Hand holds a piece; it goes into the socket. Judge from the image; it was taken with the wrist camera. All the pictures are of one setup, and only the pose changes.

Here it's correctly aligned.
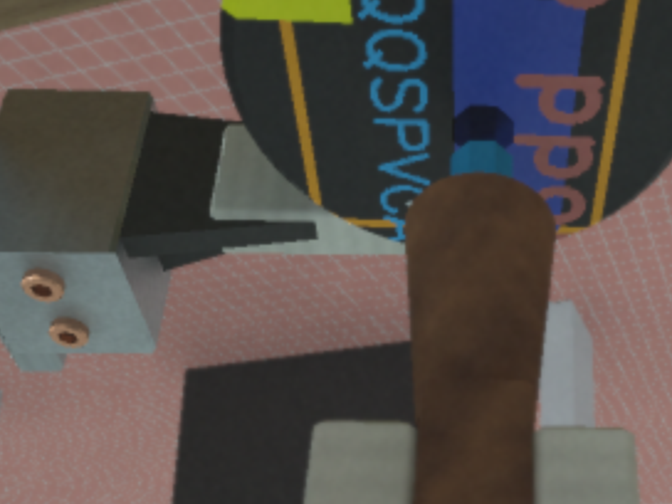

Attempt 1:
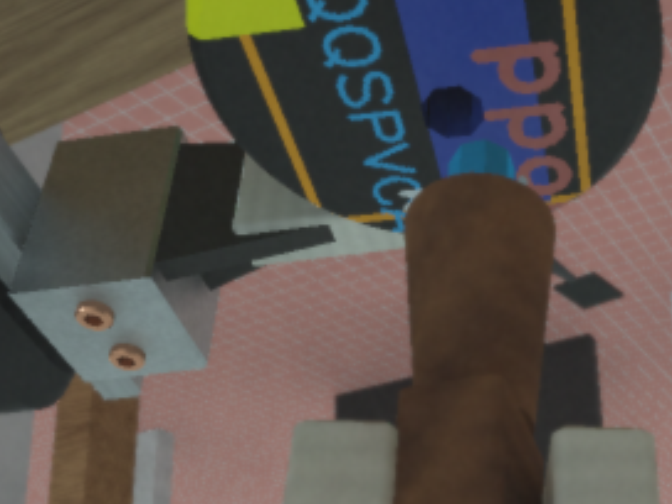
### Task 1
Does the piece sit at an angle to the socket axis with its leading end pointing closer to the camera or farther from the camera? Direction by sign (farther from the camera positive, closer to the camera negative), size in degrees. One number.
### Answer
0
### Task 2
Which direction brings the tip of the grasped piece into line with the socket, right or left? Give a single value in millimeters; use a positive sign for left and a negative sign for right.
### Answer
3
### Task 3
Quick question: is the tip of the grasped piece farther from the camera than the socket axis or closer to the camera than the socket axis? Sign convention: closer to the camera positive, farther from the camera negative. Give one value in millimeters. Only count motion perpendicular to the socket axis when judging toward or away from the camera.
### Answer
1
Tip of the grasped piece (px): [482, 163]
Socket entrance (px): [452, 112]
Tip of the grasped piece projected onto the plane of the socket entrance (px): [483, 108]

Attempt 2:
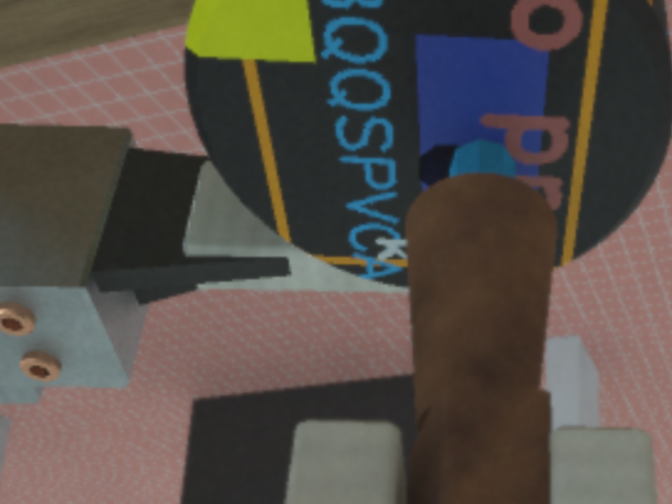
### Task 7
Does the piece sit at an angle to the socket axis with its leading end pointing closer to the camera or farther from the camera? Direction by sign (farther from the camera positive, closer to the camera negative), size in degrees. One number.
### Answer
-2
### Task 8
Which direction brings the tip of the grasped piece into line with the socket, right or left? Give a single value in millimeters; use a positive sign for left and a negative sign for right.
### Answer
3
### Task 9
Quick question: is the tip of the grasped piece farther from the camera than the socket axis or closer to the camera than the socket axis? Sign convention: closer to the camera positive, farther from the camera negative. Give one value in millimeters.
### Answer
2
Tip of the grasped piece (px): [482, 163]
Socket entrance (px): [450, 170]
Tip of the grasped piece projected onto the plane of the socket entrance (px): [483, 157]

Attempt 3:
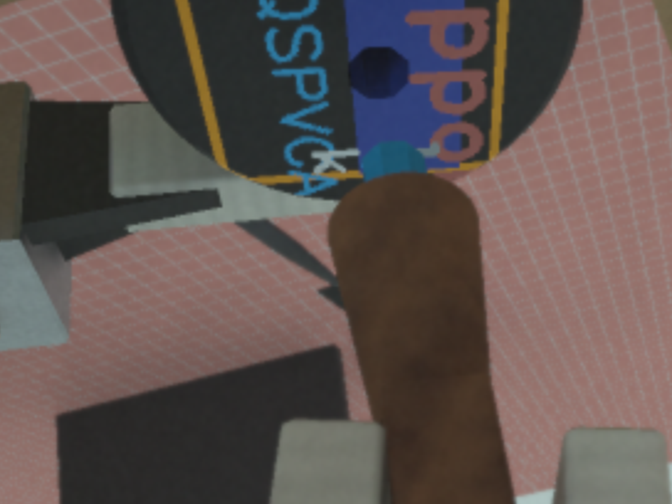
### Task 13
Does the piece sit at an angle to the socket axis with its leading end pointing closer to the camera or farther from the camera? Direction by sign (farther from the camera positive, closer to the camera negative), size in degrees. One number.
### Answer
0
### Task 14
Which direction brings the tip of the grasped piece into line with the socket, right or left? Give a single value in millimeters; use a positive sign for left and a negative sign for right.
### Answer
0
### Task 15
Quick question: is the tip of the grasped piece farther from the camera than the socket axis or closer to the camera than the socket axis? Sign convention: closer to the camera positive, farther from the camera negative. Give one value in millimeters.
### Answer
0
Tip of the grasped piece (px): [393, 164]
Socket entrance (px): [378, 73]
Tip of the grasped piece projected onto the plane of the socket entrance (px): [378, 73]

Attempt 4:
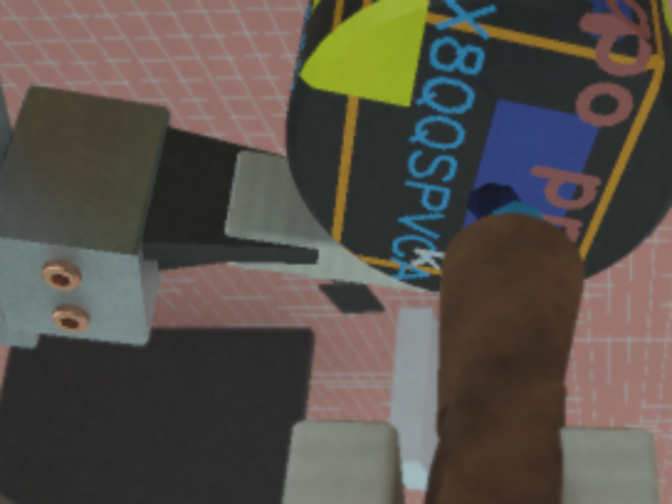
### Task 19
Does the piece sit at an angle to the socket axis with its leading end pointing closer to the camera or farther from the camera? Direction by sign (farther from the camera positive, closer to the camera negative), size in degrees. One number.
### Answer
13
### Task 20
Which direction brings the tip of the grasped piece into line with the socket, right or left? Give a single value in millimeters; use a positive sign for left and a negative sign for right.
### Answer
2
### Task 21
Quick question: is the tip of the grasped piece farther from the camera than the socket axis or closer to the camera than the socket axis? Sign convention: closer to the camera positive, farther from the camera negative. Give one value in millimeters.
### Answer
9
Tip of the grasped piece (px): [518, 227]
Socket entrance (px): [494, 203]
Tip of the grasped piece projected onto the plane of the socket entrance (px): [517, 140]

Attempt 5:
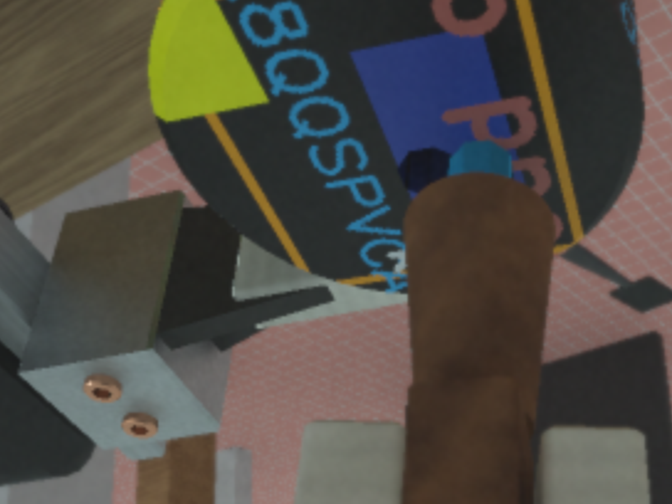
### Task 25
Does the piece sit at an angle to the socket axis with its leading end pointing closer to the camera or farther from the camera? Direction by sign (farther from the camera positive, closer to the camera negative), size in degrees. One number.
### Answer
0
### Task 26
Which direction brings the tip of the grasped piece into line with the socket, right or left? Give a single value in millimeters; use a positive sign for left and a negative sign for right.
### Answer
4
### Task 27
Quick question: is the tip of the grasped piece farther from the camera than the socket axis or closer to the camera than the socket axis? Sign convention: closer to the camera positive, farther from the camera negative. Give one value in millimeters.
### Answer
2
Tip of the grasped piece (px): [481, 163]
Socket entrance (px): [431, 173]
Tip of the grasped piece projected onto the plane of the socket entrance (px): [481, 162]

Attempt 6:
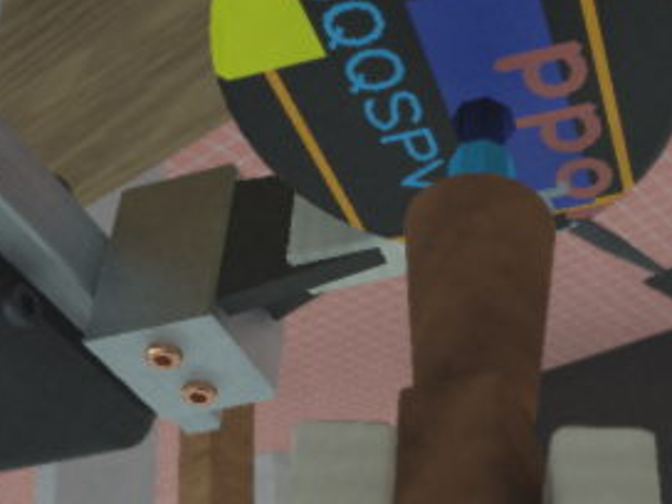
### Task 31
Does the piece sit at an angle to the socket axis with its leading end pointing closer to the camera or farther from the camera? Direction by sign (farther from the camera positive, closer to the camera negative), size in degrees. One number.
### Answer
0
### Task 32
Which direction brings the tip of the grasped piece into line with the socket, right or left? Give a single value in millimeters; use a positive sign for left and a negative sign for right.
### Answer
0
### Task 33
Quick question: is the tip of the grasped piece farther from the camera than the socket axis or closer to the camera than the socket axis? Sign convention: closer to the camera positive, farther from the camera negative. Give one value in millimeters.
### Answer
0
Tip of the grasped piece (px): [482, 163]
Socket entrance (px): [483, 124]
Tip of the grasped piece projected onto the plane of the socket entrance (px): [483, 123]

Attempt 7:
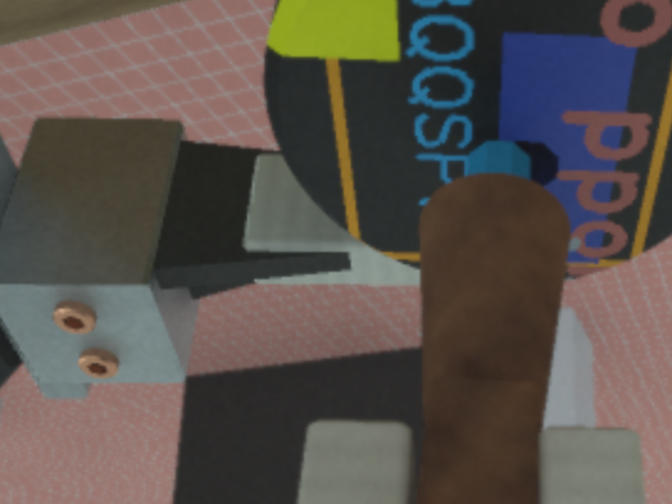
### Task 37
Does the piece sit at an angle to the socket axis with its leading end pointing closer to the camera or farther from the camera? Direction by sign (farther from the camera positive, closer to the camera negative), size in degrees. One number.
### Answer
0
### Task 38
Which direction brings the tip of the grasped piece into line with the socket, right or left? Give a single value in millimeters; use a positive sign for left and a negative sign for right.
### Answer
-2
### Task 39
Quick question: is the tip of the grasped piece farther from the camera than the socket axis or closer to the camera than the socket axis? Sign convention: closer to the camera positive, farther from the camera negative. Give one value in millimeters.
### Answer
1
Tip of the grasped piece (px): [499, 164]
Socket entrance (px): [526, 166]
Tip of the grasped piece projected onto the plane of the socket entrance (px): [499, 158]
